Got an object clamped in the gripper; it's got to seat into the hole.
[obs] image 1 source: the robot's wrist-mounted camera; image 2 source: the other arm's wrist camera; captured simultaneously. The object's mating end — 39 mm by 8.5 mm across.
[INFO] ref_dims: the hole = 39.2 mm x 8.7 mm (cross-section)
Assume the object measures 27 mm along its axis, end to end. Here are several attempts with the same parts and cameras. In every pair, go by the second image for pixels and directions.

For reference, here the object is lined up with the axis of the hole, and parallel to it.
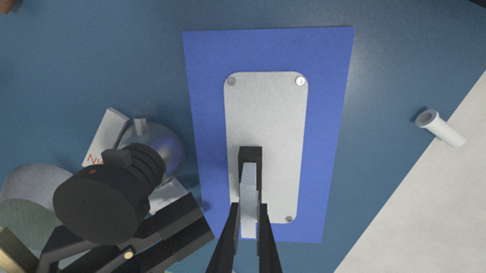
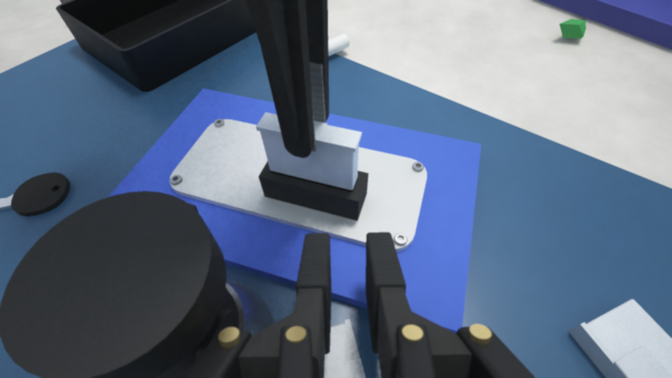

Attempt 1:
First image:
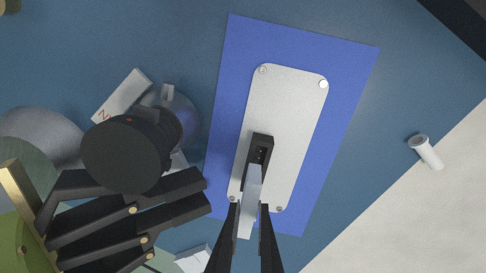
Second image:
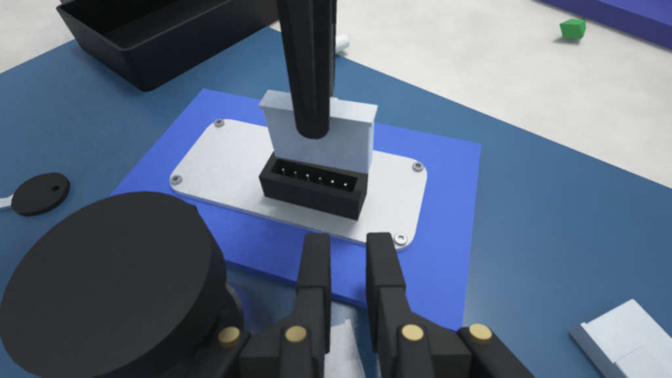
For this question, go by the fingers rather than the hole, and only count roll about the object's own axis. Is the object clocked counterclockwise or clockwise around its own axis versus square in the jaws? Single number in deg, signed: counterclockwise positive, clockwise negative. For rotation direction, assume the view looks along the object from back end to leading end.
-11
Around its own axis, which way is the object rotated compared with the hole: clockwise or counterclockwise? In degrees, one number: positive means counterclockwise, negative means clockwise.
2
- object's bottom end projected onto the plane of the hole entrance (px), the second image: x=325, y=182

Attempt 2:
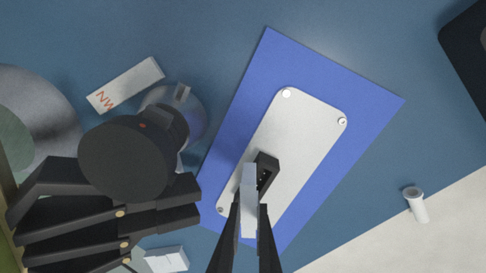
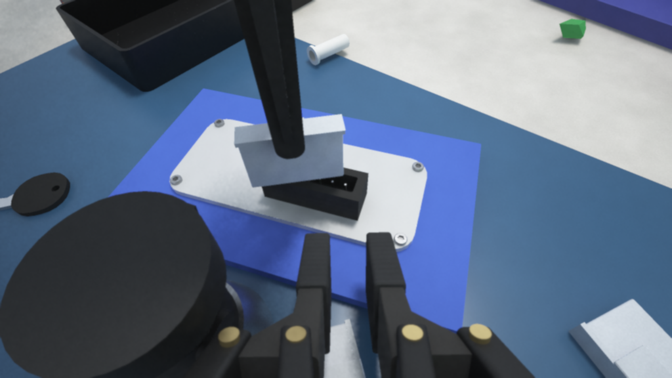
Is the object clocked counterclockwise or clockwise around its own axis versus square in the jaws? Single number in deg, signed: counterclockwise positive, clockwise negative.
0
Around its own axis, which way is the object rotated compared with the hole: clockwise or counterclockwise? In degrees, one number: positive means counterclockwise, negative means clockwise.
27
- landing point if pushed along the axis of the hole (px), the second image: x=298, y=182

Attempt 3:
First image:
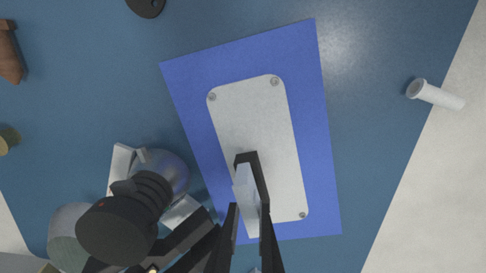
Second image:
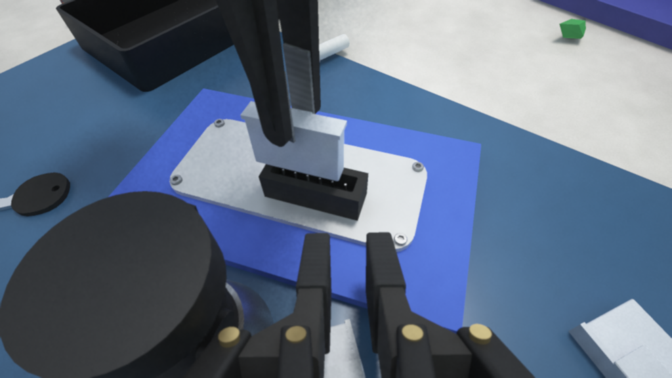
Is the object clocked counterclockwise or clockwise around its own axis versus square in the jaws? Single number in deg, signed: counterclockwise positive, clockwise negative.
14
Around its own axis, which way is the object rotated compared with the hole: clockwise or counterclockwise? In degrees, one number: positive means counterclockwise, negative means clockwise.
0
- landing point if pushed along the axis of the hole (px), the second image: x=300, y=171
